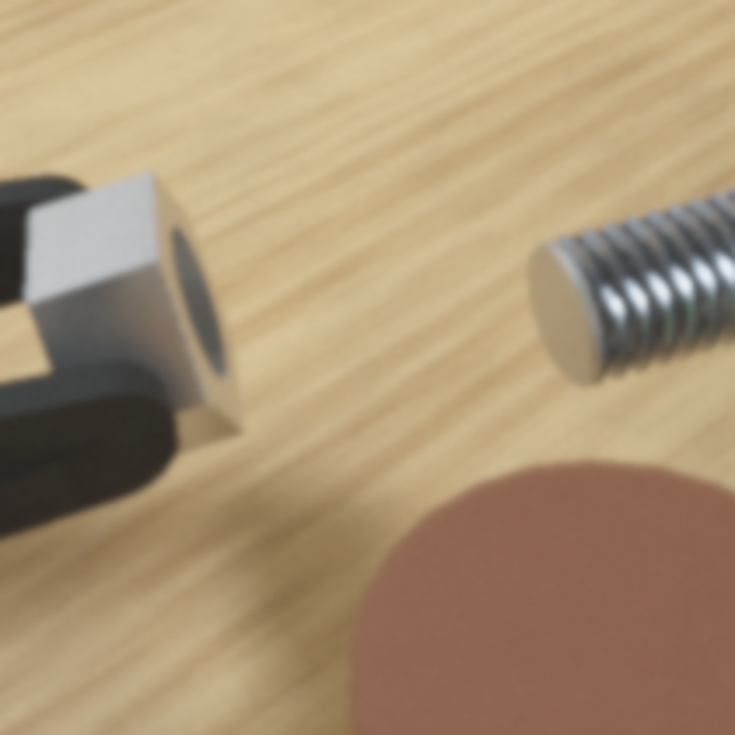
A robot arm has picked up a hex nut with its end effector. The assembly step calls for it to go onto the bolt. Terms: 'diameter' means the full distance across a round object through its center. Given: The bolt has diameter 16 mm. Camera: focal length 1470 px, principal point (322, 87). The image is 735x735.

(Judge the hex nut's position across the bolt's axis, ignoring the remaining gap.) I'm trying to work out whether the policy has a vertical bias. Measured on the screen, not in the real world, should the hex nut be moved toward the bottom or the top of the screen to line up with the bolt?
Bottom
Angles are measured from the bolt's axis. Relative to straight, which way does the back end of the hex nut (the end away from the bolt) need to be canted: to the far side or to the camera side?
Camera side
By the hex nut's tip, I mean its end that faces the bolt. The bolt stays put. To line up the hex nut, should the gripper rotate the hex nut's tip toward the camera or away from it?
Rotate the tip 18° away from the camera.
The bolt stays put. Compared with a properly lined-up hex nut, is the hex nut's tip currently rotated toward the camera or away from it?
The tip is rotated 18° toward the camera.
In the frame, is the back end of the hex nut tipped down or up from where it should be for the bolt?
down
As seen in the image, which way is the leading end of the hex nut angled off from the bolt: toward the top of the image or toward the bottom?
top
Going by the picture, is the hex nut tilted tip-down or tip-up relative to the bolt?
tip-up
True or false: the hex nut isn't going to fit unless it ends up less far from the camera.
True
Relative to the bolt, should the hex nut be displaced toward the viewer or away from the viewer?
Toward the viewer
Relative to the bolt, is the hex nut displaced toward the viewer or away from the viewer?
Away from the viewer
